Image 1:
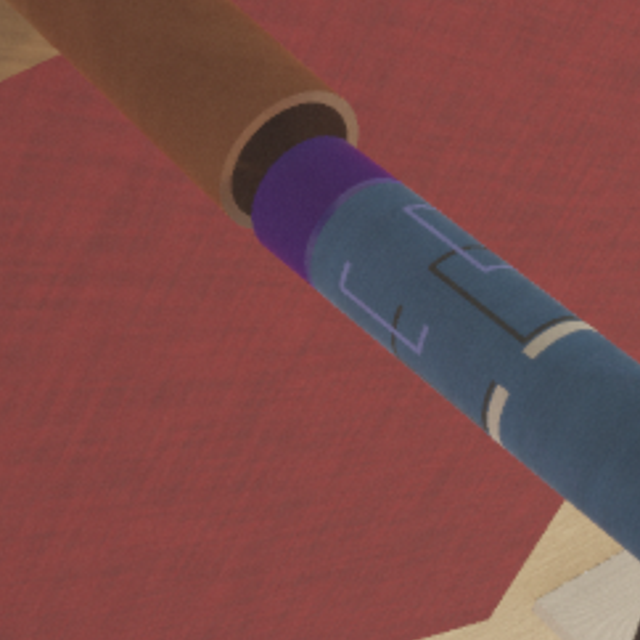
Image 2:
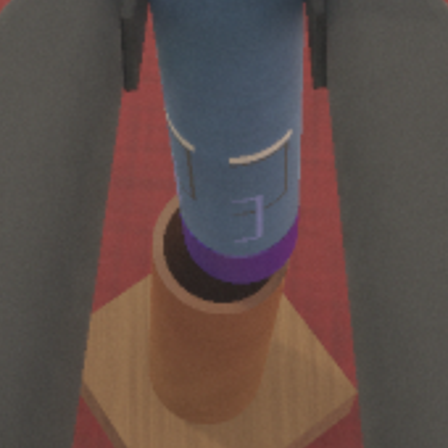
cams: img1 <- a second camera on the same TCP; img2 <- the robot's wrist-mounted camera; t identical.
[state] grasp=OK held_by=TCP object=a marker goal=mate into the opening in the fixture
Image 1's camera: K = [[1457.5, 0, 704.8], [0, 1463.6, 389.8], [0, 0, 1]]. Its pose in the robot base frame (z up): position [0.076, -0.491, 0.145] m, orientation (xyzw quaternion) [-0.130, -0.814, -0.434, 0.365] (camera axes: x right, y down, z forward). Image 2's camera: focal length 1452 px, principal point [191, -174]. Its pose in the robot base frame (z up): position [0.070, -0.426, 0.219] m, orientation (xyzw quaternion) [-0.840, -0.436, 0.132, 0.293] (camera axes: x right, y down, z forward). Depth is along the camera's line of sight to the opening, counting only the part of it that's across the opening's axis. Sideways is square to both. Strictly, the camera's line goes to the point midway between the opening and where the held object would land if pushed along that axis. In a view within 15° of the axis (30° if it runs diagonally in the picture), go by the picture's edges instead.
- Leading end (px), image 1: [303, 191]
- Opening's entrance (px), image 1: [291, 162]
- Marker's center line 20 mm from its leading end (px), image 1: [425, 289]
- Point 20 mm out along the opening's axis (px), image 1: [411, 273]
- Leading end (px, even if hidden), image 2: [240, 229]
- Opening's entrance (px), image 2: [221, 245]
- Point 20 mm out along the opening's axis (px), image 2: [230, 178]
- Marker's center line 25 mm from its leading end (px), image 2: [235, 147]
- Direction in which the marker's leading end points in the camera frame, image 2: [0.05, 0.58, 0.81]
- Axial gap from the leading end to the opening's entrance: 2 mm
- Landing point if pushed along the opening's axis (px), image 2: [239, 235]
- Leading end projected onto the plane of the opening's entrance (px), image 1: [291, 181]

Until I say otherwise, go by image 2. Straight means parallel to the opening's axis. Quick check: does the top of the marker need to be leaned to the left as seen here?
No.

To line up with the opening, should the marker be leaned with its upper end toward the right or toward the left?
Its upper end should be leaned toward the right.

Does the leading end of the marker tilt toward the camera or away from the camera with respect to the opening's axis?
Away

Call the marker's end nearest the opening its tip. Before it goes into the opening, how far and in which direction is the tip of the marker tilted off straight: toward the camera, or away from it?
2° away from the camera

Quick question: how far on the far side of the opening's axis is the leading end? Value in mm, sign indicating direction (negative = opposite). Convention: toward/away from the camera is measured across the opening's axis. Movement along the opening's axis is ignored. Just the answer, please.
2

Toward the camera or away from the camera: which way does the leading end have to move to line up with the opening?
Toward

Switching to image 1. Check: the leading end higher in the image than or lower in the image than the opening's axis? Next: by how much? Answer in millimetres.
1 mm lower

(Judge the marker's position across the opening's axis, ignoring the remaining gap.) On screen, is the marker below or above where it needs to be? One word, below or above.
below
